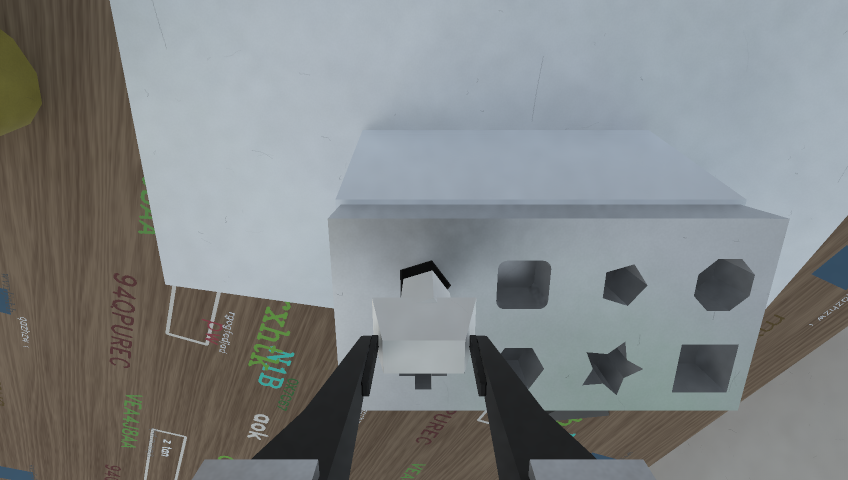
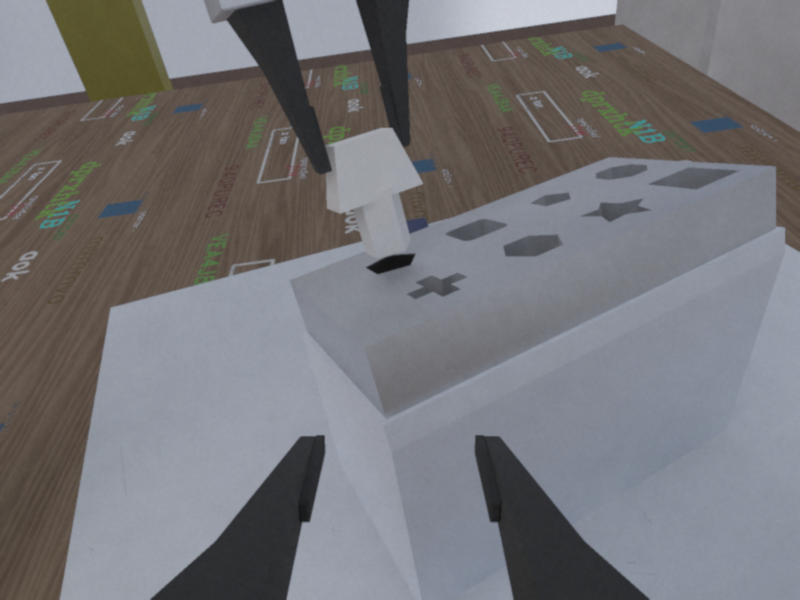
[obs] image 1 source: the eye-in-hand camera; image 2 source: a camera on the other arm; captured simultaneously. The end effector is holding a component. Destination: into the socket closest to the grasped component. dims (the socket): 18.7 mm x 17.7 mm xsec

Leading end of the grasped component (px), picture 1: (424, 291)
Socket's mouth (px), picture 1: (423, 285)
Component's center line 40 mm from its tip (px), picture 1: (423, 354)
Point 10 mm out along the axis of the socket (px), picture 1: (423, 296)
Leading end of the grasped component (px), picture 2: (389, 249)
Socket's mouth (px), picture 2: (391, 262)
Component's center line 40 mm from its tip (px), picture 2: (359, 140)
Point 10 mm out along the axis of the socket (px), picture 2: (384, 237)
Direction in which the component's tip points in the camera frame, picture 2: [0.25, 0.89, 0.38]
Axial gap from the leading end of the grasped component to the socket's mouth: 5.2 mm
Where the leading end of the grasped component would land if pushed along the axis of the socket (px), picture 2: (393, 262)
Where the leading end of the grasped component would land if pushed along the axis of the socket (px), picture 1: (424, 286)
